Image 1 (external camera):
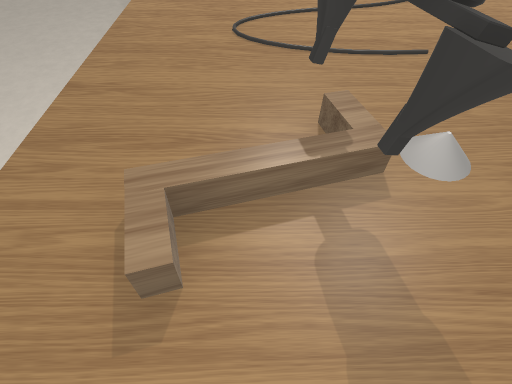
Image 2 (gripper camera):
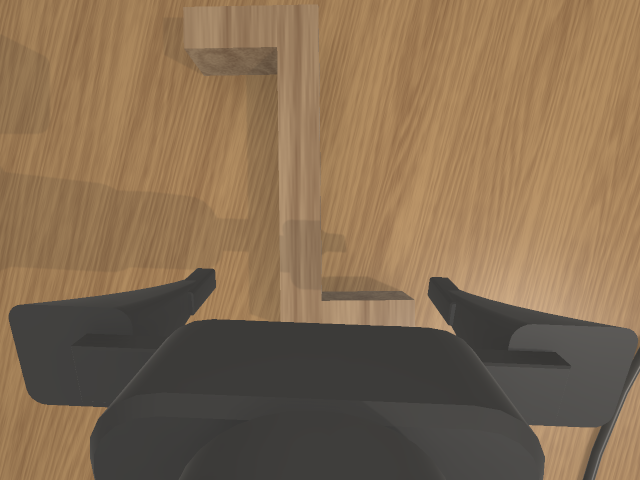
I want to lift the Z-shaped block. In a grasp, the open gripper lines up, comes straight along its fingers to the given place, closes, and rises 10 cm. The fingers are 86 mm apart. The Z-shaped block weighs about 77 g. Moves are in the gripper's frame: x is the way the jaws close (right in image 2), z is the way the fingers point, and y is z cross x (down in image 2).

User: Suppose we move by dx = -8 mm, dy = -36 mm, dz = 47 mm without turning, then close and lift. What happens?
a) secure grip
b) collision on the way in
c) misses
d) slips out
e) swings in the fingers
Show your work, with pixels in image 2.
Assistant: Open fingertips: (226, 178) and (392, 184)
Their height above the table: 13 mm
Way in: clear.
The fingers overlap it by 14 mm from their tips.
Width at the pads: 19 mm
Once gripped, the pads press on it head-on.
Weight: about 77 g
Center of mass: (301, 179)
The pads can hold that.
Answer: a

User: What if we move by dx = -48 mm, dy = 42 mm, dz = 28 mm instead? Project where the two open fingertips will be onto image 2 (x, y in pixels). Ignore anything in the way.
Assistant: (146, 329) and (309, 336)

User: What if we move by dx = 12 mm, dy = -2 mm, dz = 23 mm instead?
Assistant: (257, 256) and (440, 263)

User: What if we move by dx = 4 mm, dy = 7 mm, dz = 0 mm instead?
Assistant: (226, 295) and (435, 303)
